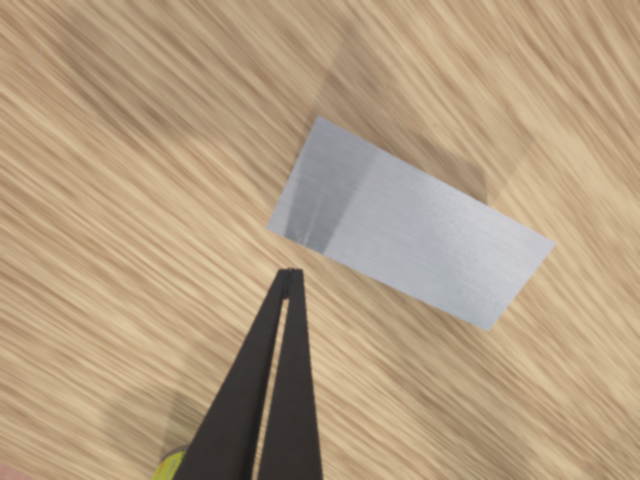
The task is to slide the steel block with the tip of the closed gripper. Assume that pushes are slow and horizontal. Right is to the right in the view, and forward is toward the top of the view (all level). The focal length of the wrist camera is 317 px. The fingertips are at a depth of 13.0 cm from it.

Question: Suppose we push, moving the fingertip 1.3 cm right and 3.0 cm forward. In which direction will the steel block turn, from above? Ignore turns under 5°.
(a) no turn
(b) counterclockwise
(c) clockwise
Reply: c

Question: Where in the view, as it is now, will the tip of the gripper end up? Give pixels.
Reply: (323, 200)

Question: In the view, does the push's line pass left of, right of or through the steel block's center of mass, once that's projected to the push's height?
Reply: Left of it

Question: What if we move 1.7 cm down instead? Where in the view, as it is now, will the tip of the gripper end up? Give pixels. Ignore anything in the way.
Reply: (293, 256)

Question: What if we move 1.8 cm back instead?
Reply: (292, 310)

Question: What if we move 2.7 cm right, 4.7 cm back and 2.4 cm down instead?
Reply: (348, 334)
